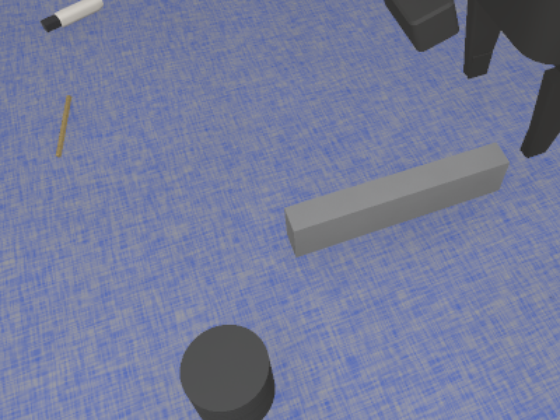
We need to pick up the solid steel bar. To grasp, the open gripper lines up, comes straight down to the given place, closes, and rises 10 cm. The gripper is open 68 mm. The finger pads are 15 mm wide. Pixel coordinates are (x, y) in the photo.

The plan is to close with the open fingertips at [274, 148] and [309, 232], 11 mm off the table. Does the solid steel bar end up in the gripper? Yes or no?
No
